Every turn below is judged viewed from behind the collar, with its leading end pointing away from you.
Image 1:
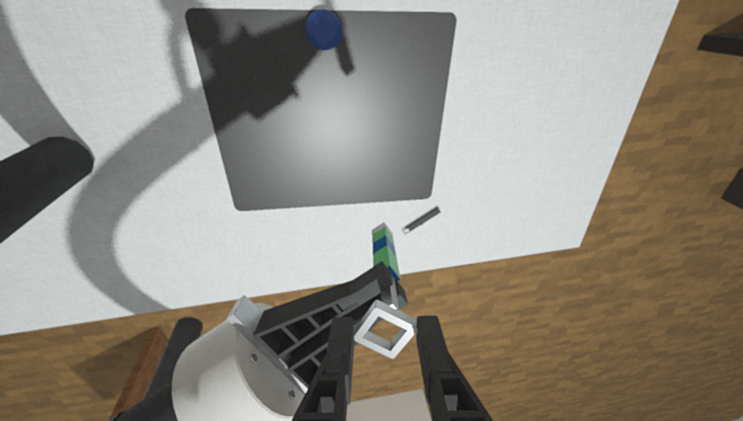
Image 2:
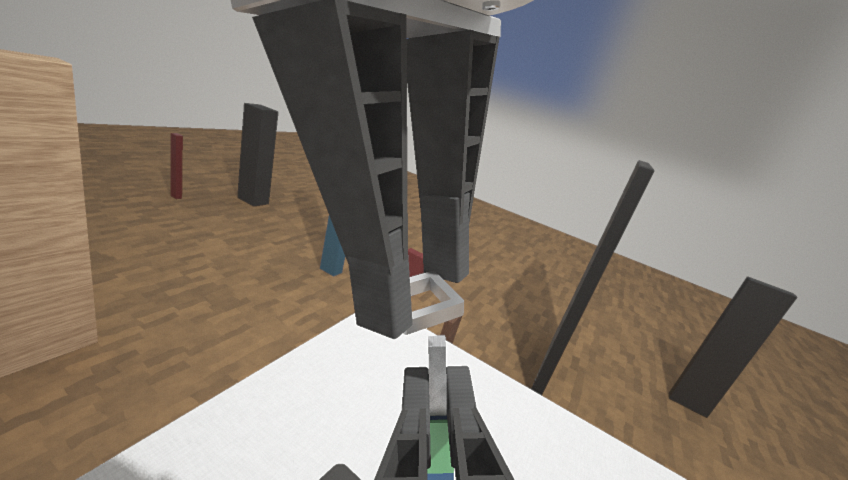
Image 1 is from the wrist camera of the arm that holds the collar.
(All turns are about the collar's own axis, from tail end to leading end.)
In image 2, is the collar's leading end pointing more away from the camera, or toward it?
Away
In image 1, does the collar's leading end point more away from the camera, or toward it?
Away
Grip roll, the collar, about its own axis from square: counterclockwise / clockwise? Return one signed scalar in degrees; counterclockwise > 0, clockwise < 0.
-31
